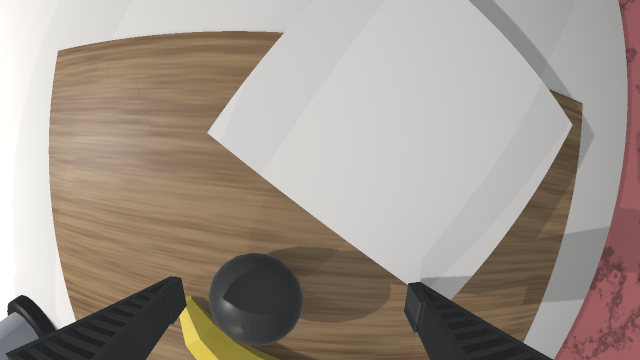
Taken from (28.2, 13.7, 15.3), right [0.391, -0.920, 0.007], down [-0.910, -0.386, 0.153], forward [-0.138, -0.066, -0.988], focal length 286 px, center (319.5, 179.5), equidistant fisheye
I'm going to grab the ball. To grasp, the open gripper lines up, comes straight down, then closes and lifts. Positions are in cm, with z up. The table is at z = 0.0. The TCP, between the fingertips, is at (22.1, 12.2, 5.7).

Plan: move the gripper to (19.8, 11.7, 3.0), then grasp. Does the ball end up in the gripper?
Yes.

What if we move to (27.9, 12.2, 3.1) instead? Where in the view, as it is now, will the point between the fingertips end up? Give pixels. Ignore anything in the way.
(346, 156)
